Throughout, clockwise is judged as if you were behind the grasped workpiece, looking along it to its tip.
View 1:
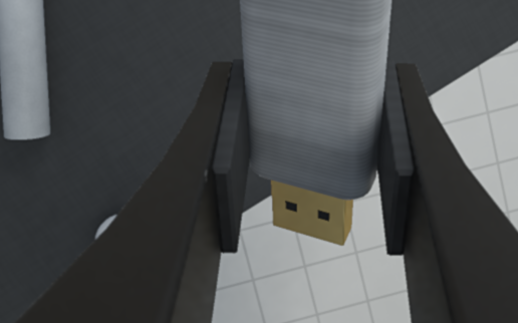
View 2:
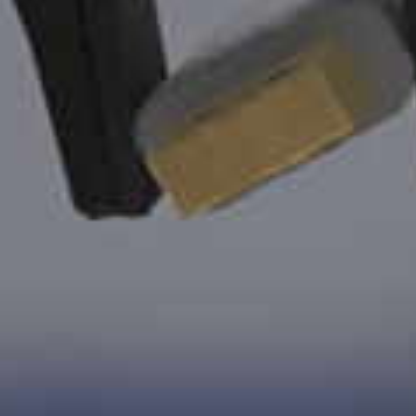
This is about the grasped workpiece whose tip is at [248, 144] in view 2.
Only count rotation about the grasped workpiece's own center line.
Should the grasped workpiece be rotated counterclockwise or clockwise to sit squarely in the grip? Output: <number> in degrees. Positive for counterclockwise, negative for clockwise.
20.5
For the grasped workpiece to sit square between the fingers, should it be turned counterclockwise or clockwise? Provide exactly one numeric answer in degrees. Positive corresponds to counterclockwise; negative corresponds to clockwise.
20.5
